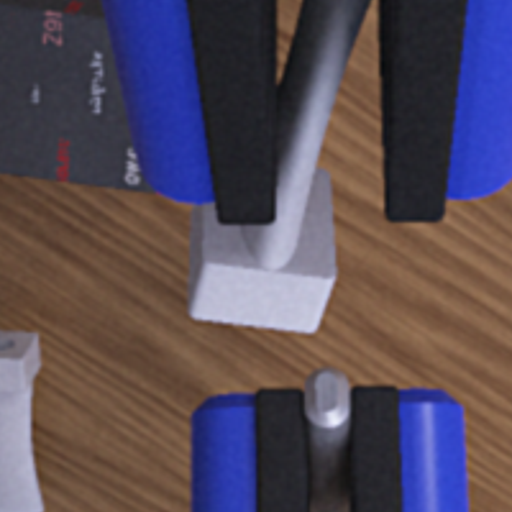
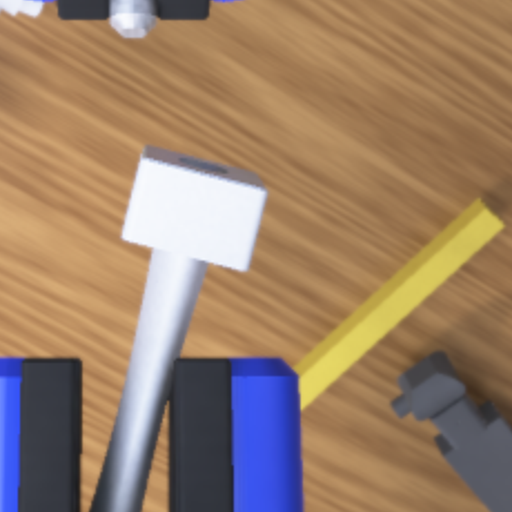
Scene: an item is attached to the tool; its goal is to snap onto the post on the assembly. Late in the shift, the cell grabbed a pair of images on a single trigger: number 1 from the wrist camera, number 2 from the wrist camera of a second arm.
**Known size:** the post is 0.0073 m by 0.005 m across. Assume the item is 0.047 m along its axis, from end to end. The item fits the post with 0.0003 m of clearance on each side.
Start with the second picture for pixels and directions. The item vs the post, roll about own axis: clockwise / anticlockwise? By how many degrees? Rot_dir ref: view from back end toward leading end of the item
Clockwise, 0.5°
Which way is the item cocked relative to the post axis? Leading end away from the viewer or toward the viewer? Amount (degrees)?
Toward, 13.6°
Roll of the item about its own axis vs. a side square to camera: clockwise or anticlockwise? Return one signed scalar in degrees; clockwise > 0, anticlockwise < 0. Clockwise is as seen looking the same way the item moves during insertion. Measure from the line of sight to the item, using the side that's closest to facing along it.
3.2
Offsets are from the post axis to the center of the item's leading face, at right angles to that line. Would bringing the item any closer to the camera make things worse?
No
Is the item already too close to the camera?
No
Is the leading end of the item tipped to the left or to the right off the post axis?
Right
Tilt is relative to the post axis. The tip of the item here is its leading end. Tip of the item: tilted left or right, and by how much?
Right by 14.8°
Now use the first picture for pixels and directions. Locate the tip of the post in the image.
x=326, y=392
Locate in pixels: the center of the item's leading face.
x=251, y=270
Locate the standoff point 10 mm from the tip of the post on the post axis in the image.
x=325, y=353
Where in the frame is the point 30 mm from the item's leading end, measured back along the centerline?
x=316, y=59
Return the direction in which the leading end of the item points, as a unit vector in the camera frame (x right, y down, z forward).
[-0.24, 0.70, 0.67]
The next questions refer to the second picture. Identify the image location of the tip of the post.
x=133, y=33
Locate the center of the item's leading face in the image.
x=203, y=165
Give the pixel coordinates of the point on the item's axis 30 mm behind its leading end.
x=135, y=432
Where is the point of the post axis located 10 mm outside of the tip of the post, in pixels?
x=133, y=126
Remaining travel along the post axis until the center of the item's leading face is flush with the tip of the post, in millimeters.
12.9 mm
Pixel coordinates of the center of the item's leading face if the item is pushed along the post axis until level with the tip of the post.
x=201, y=50
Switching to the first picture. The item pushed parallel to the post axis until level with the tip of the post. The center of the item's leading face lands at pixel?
x=257, y=324
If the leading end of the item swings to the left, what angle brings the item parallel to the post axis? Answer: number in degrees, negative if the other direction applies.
-15.1
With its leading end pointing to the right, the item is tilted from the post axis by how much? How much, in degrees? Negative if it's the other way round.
-15.1
